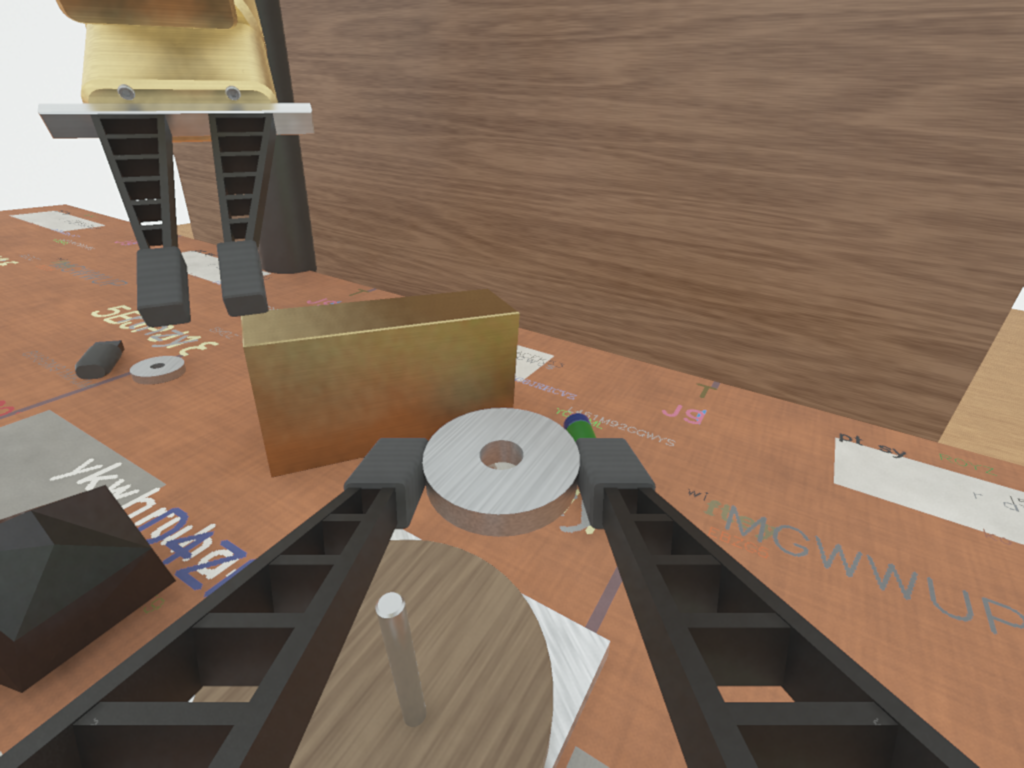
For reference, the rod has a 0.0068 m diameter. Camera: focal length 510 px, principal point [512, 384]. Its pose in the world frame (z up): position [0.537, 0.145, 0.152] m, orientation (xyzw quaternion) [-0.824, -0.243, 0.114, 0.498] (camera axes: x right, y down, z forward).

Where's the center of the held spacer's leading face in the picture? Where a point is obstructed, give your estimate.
[501, 477]
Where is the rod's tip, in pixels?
[389, 603]
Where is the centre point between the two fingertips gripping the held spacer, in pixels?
[502, 457]
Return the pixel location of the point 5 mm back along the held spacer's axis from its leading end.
[501, 458]
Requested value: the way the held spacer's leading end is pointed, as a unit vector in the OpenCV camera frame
[0.00, 0.83, 0.55]
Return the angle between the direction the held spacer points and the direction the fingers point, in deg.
69 degrees
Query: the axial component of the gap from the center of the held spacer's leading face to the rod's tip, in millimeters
34.0 mm
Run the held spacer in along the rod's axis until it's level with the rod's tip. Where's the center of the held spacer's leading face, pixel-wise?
[503, 579]
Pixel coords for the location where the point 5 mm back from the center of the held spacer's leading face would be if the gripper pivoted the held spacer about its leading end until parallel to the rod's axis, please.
[501, 458]
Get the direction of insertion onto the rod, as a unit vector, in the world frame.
[0.00, 0.10, -0.99]
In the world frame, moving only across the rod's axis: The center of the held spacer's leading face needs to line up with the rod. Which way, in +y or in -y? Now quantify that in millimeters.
-y, 19.0 mm
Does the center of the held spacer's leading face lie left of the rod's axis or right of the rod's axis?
Right
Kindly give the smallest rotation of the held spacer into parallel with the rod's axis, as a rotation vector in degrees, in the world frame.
[0, 0, 0]
